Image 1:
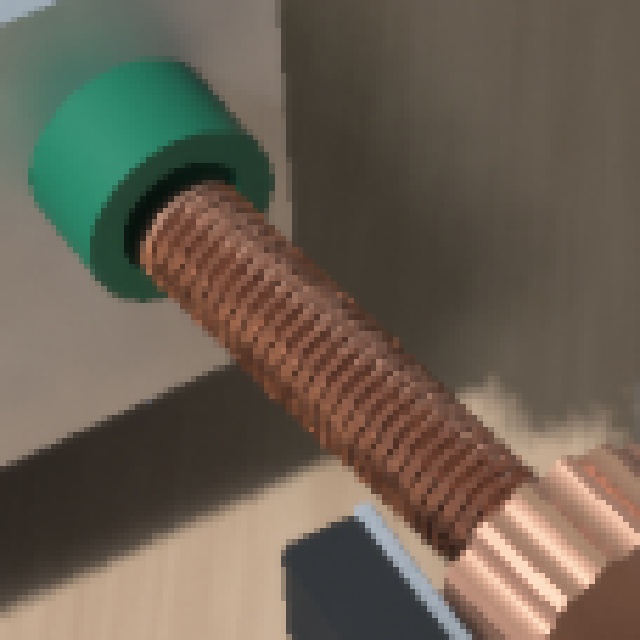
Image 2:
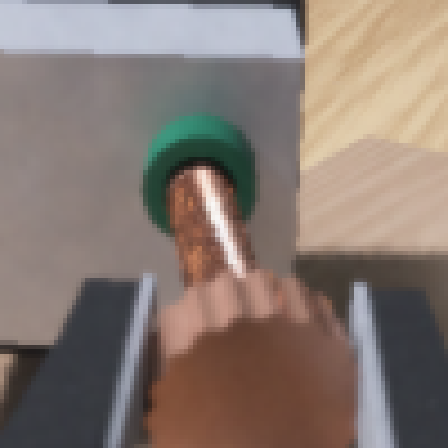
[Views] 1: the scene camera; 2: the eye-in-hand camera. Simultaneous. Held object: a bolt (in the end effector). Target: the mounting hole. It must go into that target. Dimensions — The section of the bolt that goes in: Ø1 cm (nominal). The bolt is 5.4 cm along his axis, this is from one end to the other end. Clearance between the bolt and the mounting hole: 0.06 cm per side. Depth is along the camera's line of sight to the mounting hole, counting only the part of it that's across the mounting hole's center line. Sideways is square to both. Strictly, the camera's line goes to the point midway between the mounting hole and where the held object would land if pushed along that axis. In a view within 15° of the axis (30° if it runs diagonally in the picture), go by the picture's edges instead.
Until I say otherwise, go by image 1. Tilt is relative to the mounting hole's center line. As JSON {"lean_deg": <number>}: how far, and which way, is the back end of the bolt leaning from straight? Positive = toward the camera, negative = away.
{"lean_deg": -6}
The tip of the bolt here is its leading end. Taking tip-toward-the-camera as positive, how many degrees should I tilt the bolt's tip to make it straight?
-6 degrees
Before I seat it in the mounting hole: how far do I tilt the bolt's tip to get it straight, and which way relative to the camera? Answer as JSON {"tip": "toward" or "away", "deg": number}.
{"tip": "away", "deg": 6}
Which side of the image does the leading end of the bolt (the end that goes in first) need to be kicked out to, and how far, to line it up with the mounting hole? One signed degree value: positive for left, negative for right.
-6°
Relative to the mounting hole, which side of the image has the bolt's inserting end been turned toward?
Left
